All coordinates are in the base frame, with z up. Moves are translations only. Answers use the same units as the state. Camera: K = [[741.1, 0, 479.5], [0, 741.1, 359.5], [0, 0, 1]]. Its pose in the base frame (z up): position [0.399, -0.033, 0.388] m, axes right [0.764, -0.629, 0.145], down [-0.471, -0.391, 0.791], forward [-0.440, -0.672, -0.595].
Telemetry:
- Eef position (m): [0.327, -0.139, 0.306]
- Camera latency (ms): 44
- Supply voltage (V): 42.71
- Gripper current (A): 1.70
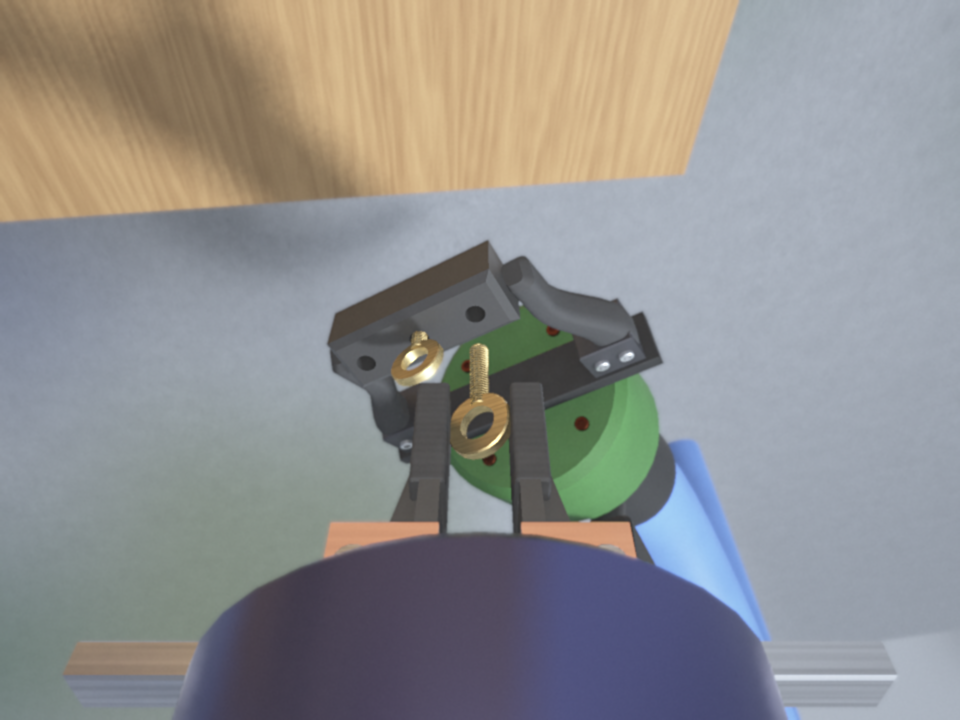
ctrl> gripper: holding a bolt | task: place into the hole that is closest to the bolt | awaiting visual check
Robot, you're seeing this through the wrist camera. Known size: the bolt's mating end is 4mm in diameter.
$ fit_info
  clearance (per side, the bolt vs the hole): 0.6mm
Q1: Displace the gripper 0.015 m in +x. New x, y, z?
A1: [0.342, -0.139, 0.306]
